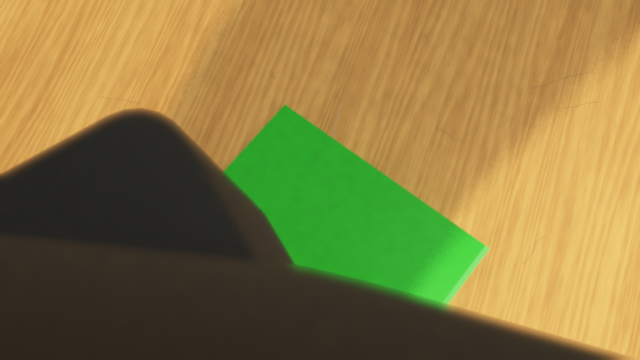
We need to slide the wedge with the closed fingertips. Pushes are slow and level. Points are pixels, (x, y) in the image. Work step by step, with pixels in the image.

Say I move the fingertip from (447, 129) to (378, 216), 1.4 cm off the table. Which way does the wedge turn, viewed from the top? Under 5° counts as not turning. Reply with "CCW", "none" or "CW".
Center of mass: (361, 239)
Looking along the push, its line passes 0.1 cm right of the center of mass.
That leaves almost no lever to turn it.
Answer: none
